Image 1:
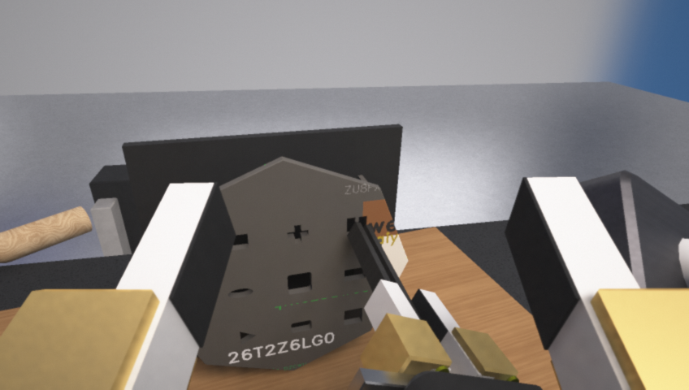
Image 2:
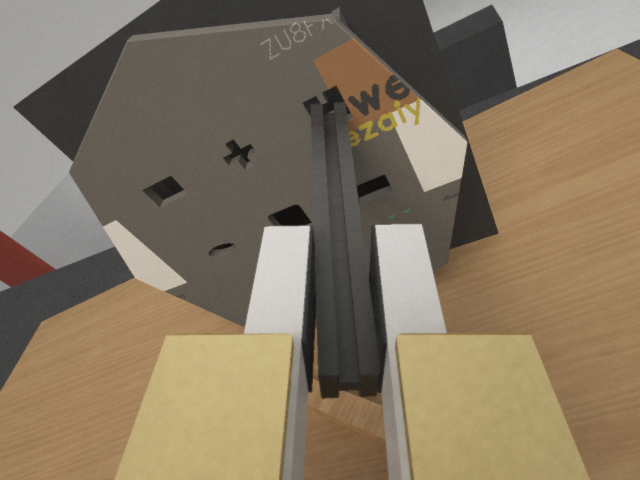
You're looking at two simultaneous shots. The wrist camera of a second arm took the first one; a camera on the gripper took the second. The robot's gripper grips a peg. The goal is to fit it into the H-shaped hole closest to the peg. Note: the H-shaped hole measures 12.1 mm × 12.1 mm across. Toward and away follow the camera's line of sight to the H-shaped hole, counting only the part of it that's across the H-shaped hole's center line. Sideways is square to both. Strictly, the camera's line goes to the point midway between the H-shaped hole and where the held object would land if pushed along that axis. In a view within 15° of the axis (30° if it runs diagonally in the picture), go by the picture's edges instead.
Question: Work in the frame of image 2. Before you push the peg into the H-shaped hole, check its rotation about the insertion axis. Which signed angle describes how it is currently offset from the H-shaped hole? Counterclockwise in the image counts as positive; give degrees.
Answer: -26°

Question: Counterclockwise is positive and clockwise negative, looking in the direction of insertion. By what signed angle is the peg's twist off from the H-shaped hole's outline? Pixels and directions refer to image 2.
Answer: -26°

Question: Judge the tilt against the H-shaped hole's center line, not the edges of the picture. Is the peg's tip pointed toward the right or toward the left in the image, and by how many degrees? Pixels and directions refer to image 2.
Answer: Toward the left, 4°

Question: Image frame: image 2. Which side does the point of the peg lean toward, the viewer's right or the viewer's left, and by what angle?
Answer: The viewer's left, 4°

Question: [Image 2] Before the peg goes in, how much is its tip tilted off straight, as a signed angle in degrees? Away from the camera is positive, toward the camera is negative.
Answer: -6°

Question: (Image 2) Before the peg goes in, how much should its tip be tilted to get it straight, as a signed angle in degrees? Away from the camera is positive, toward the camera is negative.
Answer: +6°
